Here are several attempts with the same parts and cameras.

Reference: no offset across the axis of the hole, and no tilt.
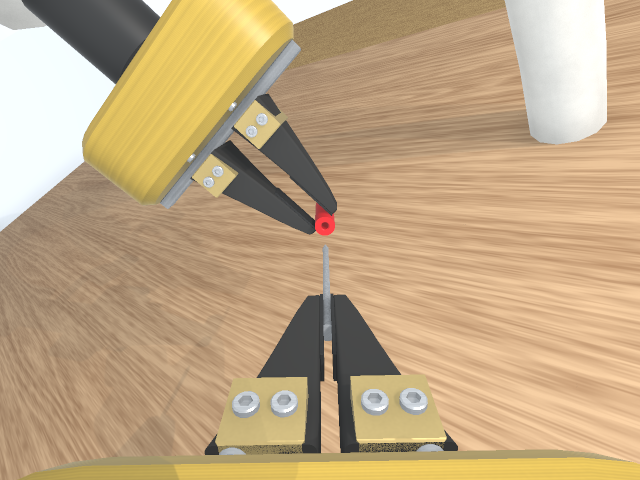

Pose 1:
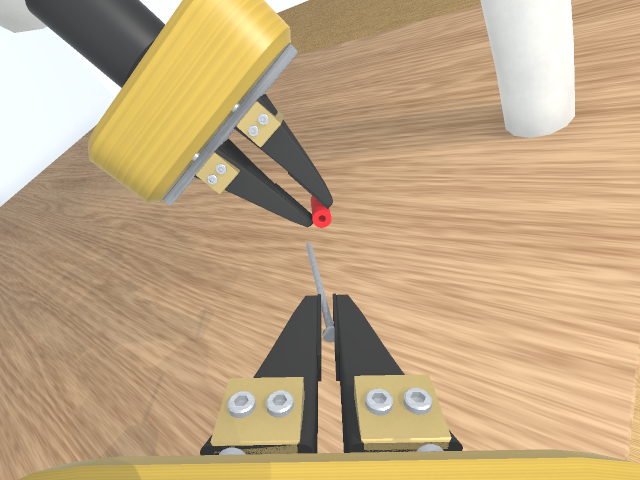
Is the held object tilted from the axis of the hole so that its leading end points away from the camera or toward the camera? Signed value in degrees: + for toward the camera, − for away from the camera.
2

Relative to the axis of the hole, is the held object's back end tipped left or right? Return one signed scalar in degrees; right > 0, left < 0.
5

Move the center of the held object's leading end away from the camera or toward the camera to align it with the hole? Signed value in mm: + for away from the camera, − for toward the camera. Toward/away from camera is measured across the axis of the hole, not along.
5
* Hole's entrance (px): [322, 219]

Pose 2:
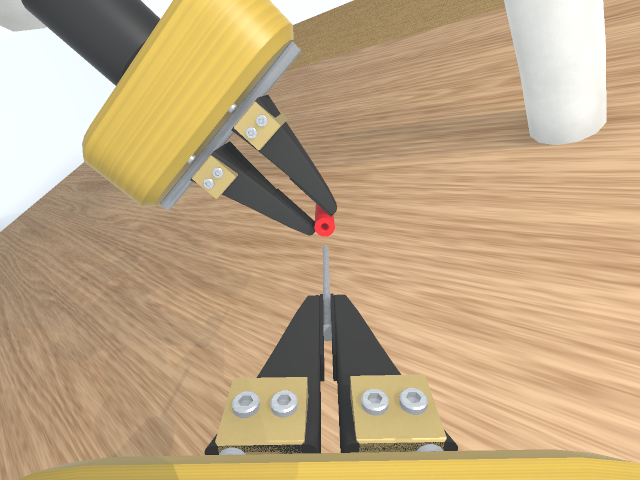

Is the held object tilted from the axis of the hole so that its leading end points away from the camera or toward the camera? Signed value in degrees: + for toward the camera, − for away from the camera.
0

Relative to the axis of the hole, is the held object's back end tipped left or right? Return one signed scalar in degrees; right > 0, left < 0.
0

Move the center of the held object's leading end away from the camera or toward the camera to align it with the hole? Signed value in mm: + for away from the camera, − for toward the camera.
1
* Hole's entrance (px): [324, 227]

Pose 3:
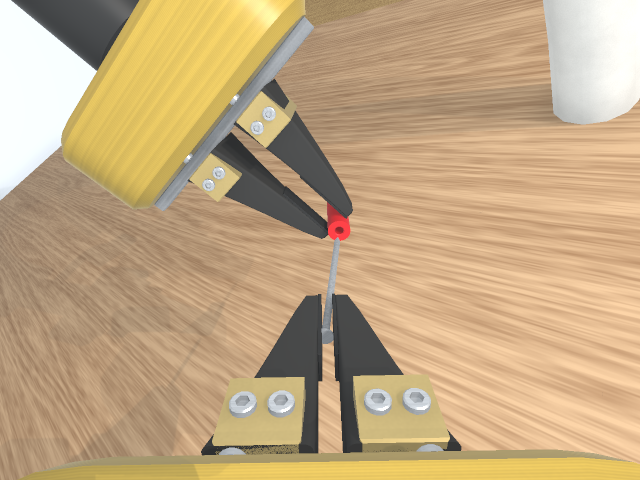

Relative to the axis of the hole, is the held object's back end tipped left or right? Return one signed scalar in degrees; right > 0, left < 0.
-6

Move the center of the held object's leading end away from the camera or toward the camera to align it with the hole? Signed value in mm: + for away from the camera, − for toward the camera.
-1
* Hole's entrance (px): [339, 231]

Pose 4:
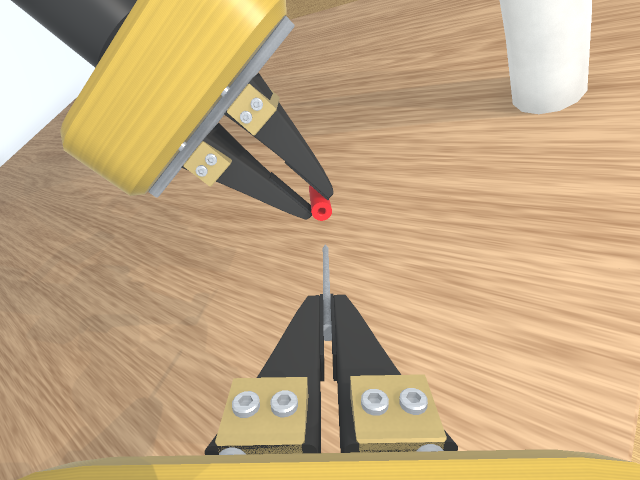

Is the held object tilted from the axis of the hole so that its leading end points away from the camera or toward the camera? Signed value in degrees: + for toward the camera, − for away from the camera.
-6

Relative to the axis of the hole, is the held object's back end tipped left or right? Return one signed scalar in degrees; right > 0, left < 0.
-3

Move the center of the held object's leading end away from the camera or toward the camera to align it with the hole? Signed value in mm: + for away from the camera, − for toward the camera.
-6
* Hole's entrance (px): [321, 211]

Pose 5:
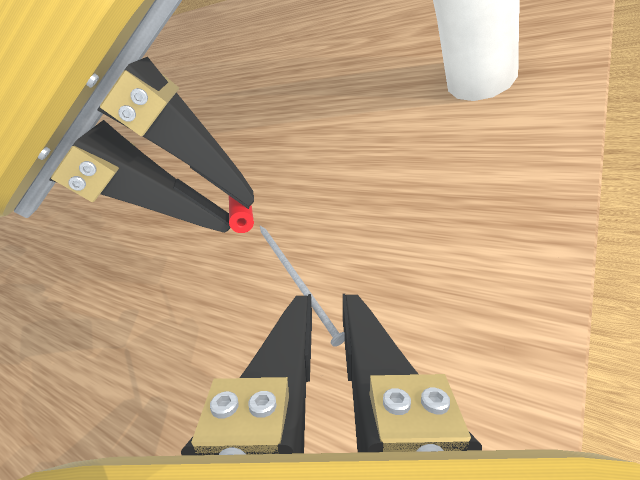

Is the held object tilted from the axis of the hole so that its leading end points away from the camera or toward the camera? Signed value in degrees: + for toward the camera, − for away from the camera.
11

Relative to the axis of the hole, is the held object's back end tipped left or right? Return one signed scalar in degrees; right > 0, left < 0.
18

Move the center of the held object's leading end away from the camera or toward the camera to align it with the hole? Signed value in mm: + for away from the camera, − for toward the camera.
0
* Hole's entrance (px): [241, 222]

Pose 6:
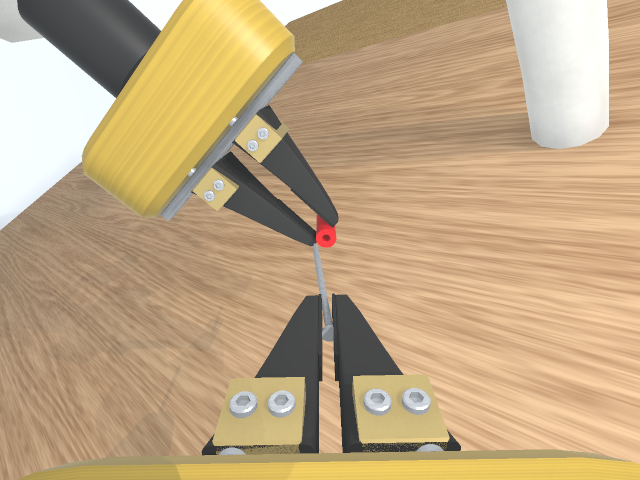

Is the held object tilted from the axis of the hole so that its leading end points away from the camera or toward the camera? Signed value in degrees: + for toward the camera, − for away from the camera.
0

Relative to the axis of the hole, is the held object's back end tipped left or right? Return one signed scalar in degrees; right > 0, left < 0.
5

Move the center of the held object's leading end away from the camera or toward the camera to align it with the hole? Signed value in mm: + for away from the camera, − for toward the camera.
7
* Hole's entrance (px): [326, 238]

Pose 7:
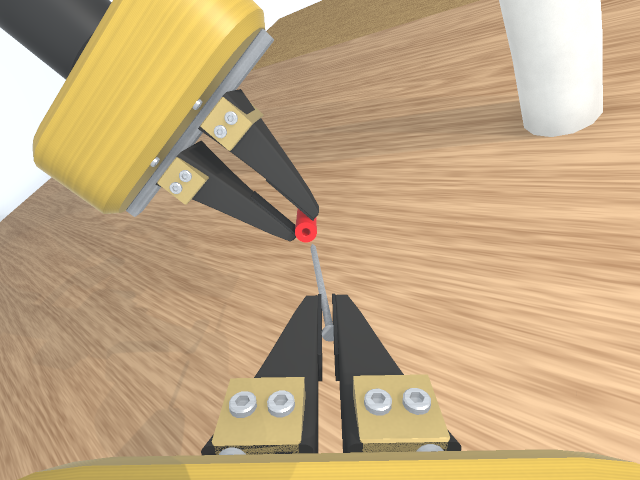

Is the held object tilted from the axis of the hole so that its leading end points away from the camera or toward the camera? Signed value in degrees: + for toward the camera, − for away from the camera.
0

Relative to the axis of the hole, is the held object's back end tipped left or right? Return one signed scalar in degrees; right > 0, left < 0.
5

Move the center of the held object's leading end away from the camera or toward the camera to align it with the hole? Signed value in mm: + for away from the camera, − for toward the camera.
-2
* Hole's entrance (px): [305, 232]
